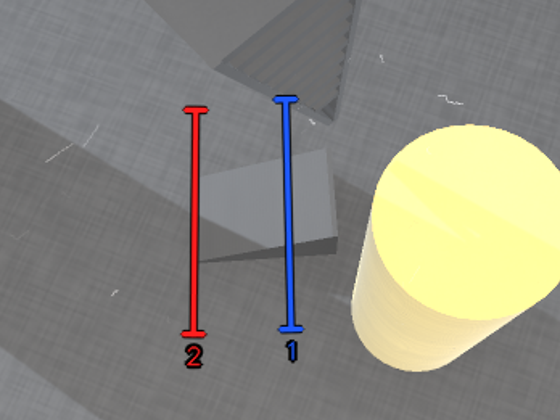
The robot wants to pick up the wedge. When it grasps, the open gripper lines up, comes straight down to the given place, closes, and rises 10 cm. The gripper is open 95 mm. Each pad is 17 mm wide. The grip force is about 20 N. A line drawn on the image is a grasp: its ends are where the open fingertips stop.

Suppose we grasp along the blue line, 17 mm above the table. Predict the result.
It's held firmly, and lifts cleanly.
